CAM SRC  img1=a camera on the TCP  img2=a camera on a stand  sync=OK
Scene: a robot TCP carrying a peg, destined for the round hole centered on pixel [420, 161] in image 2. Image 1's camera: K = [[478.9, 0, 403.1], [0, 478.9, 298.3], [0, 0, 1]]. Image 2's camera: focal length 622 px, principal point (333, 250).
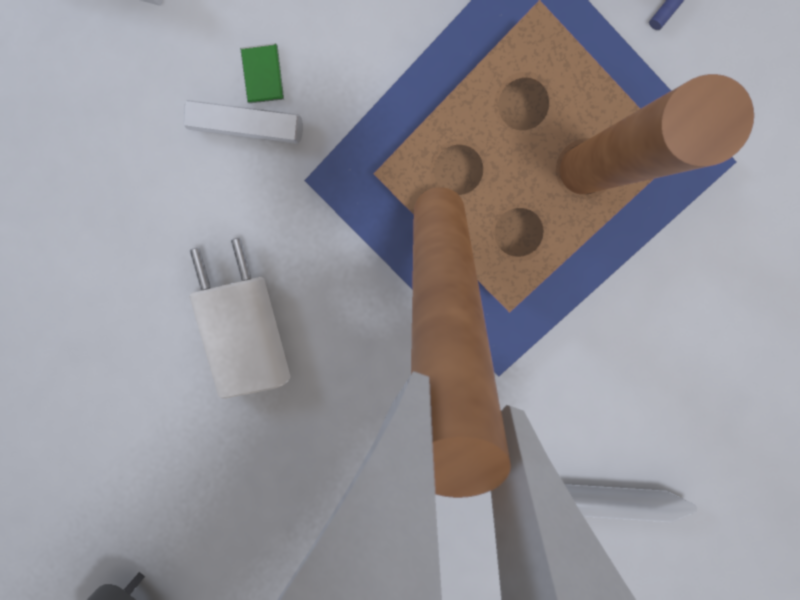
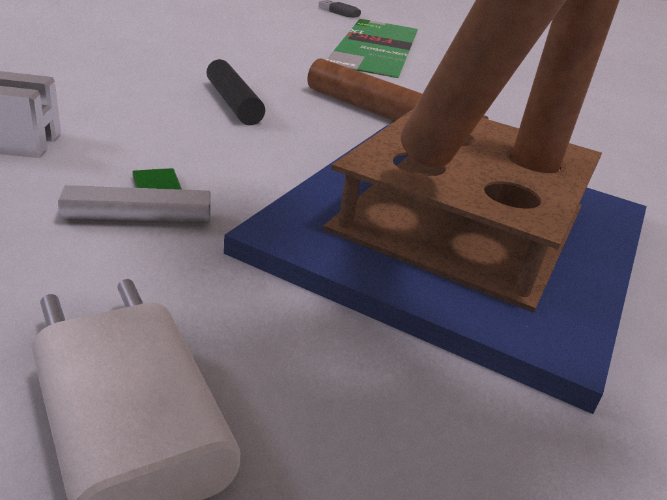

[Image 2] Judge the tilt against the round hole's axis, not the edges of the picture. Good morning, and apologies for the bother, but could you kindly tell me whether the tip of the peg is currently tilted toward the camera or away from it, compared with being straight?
Away
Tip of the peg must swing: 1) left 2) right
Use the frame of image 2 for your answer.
2
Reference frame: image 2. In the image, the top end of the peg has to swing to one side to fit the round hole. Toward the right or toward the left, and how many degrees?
Toward the left, 15°
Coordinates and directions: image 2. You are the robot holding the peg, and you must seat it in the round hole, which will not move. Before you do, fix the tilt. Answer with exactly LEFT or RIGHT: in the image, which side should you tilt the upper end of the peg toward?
LEFT
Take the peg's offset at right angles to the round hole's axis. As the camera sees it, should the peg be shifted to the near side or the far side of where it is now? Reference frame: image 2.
the far side
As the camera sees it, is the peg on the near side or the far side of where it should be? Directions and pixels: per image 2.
the near side
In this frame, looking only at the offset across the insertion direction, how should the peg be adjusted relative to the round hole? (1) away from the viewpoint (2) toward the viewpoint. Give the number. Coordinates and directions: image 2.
1
